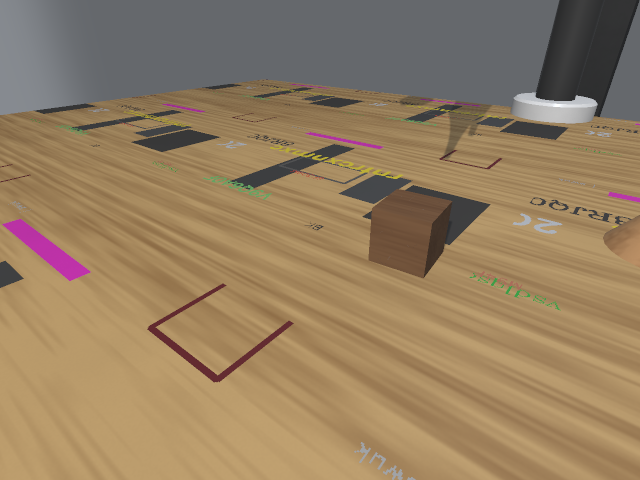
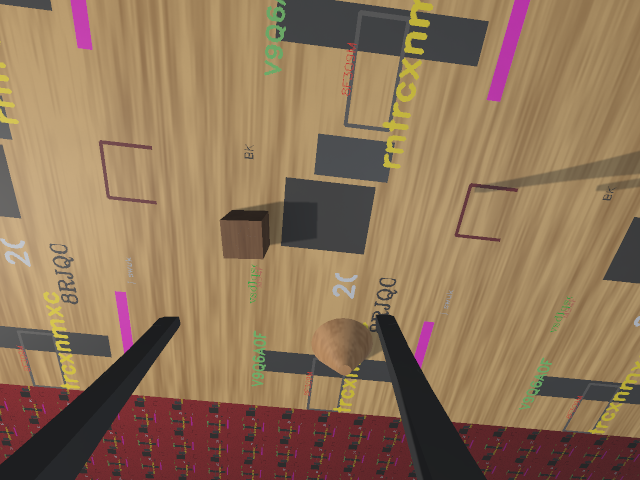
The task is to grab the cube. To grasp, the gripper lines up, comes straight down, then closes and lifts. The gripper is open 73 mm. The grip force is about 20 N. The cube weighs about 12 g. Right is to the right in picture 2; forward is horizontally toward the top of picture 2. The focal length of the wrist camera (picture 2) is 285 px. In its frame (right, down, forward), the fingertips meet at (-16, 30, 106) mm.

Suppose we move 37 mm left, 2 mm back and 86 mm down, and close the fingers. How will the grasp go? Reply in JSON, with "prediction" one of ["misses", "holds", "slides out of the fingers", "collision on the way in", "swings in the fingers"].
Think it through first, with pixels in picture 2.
Open fingertips: (184, 243) and (294, 242)
Their height above the table: 31 mm
Way in: clear.
Between the pads: nothing. They close 4 mm short of it.
Answer: {"prediction": "misses"}

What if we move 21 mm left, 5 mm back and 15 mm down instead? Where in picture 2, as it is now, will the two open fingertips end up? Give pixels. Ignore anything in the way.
(148, 308) and (318, 306)

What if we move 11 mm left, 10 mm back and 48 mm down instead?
(204, 282) and (338, 281)
